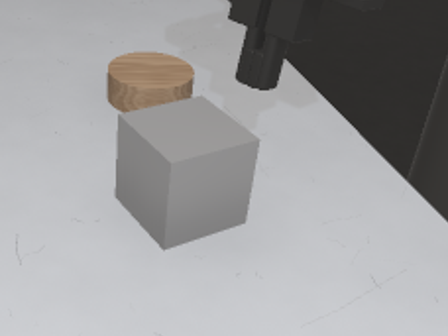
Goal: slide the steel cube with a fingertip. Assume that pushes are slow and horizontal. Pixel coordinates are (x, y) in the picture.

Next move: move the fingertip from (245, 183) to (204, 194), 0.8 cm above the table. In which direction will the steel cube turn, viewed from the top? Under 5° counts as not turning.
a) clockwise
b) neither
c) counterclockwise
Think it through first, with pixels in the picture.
In the picture, it goes mostly left.
The center of mass is at (183, 169). Projected to the push's height, it's at (180, 198).
The push's line passes through the center of mass.
Pushing left, through the center of mass, slides it with almost no turn.
Answer: b
